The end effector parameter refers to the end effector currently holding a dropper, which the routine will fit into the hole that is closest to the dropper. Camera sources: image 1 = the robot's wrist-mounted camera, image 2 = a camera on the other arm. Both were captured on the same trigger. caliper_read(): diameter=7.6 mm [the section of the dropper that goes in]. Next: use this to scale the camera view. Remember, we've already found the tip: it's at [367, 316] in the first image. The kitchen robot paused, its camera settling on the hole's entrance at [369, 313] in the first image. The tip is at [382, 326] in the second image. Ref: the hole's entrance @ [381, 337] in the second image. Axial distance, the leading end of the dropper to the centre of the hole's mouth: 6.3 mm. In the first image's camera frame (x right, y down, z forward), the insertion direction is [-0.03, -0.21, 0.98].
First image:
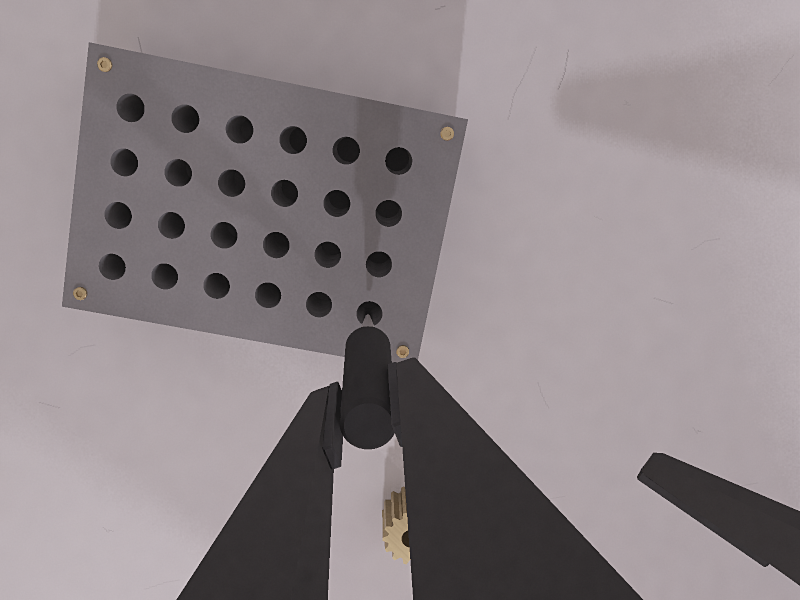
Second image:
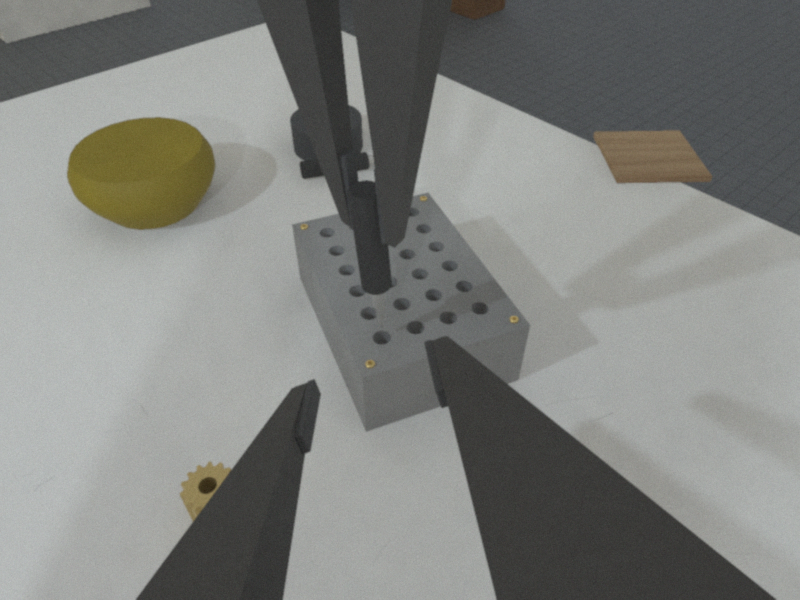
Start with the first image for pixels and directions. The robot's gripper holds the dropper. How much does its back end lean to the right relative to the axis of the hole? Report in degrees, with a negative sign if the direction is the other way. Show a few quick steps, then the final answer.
Tip at [367, 316]
50 mm back along its center line: [368, 379]
If it were straight, that would be at [365, 364]
The difference has a component of 2.9 px to the right
At about 4.0 px/mm, that's 2.9 / 4.0 = 0.7 mm
Its back end leans asin(0.7 / 50) = 1° that way, so its tip points to the left
So: +1

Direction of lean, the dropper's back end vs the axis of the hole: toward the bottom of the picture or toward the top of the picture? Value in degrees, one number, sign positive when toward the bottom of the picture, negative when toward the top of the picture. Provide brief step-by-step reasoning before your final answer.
Tip at [367, 316]
50 mm back along its center line: [368, 379]
If it were straight, that would be at [365, 364]
The difference has a component of 15.2 px toward the bottom of the picture
At about 3.82 px/mm, that's 15.2 / 3.82 = 4.0 mm
Its back end leans asin(4.0 / 50) = 5° that way, so its tip points toward the top of the picture
So: +5

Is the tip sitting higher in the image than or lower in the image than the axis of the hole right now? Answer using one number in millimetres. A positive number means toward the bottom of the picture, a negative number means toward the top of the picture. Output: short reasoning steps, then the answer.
Tip at [367, 316], hole at [369, 313]
Gap along the axis ≈ 6.3 mm
Pushed straight in, it lands at [368, 312]
Its miss has a component of 1.7 px toward the top of the picture
Scale that way ≈ 3.0 px/mm
Offset = 1.7 / 3.0 = 0.6 mm
So: -0.6
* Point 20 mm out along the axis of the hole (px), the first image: [368, 329]
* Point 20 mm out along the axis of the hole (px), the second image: [380, 306]
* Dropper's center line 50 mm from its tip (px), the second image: [371, 243]
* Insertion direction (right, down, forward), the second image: [0.00, 0.72, 0.70]
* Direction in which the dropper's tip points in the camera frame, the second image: [0.06, 0.68, 0.73]
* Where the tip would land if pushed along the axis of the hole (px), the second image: [382, 336]

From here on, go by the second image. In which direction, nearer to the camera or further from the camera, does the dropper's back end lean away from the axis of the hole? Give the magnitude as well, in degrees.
Nearer, 3°
